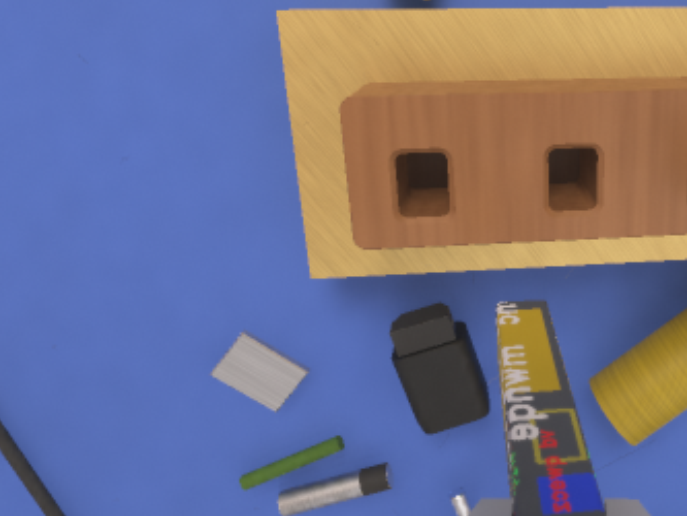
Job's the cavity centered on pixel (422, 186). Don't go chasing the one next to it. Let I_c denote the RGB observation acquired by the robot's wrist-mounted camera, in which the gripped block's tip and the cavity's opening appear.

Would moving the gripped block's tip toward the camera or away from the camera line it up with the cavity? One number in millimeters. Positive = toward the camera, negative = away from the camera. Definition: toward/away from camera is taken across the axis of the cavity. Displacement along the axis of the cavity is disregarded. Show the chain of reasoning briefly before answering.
Tip at [522, 330], cavity at [422, 186]
Gap along the axis ≈ 34.7 mm
Pushed straight in, it lands at [512, 273]
Its miss has a component of 88.3 px away from the camera
Scale that way ≈ 3.46 px/mm
Offset = 88.3 / 3.46 = 25.5 mm
So: +25.5
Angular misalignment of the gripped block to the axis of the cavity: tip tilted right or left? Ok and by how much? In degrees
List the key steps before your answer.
Tip at [522, 330]
50 mm back along its center line: [547, 476]
If it were straight, that would be at [547, 476]
The difference has a component of 0.0 px right
At about 6.23 px/mm, that's 0.0 / 6.23 = 0.0 mm
Its rear end leans asin(0.0 / 50) = 0° that way
So: 0°
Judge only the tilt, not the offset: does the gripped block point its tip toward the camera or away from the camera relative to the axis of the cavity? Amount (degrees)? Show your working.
If it were straight, the gripped block would be seen about 28° from end-on
It's seen about 28° from end-on
Its rear end leans 28 - 28 = 0°
So: 0°
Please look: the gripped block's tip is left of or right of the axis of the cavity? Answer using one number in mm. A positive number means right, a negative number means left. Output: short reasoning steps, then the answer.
Tip at [522, 330], cavity at [422, 186]
Gap along the axis ≈ 34.7 mm
Pushed straight in, it lands at [512, 273]
Its miss has a component of 88.2 px right
Scale that way ≈ 3.67 px/mm
Offset = 88.2 / 3.67 = 24.0 mm
So: +24.0
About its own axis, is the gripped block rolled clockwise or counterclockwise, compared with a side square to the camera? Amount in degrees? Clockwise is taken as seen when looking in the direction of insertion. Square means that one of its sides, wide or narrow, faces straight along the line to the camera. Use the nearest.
clockwise, 8°
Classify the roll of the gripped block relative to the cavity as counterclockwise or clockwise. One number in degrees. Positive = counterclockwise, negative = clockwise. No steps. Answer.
0
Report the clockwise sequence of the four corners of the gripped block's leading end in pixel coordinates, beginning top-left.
[498, 303], [544, 301], [544, 357], [500, 360]
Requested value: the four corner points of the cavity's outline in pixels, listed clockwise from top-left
[393, 154], [446, 153], [450, 217], [399, 219]
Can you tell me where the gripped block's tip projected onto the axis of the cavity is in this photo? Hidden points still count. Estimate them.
[412, 227]
